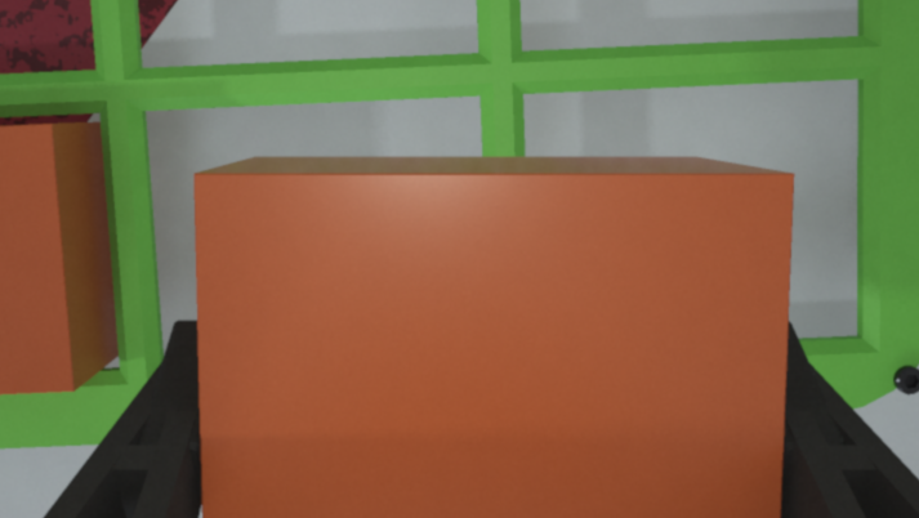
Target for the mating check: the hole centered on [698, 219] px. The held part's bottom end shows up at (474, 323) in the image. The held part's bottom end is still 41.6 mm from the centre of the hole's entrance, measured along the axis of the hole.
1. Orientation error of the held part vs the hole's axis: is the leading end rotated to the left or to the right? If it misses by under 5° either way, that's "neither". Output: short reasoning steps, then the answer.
Leading end at (474, 323)
30 mm back along its center line: (492, 397)
If it were straight, that would be at (492, 397)
The difference has a component of 0.6 px to the left
At about 10.89 px/mm, that's 0.6 / 10.89 = 0.1 mm
Its rear end leans asin(0.1 / 30) = 0° that way
=> neither
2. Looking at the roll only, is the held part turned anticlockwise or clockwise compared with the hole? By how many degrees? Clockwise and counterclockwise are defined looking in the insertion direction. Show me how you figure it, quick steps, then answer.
Across its leading end, its midline runs from (257, 323) to (692, 323)
Matched to the hole, that would run from (258, 332) to (692, 314)
So it's rolled about 3° clockwise
=> clockwise, 3°
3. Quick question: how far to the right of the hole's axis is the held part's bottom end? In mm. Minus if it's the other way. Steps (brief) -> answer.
Leading end at (474, 323), hole at (698, 219)
Gap along the axis ≈ 41.6 mm
Pushed straight in, it lands at (461, 266)
Its miss has a component of 236.3 px to the left
Scale that way ≈ 5.96 px/mm
Offset = 236.3 / 5.96 = 39.6 mm
=> -39.6
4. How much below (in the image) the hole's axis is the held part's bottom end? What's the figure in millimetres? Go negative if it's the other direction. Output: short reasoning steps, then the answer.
Leading end at (474, 323), hole at (698, 219)
Gap along the axis ≈ 41.6 mm
Pushed straight in, it lands at (461, 266)
Its miss has a component of 47.7 px toward the bottom of the picture
Scale that way ≈ 5.9 px/mm
Offset = 47.7 / 5.9 = 8.1 mm
=> +8.1
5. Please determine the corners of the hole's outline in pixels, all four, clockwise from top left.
(524, 93), (869, 78), (868, 341), (533, 355)
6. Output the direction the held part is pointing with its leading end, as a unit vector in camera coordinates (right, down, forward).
[0.00, -0.10, 0.99]
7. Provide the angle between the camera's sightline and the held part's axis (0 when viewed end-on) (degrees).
13°
